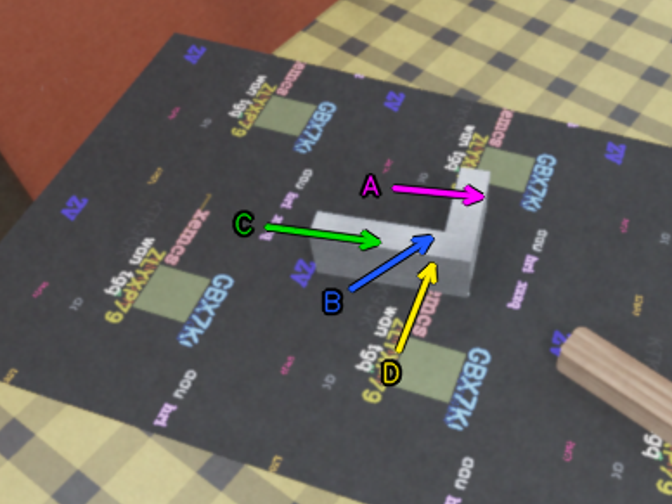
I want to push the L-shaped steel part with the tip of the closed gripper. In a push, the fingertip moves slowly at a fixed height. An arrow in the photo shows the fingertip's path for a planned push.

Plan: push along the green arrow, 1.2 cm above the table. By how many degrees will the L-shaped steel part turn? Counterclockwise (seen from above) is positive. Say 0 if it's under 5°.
0
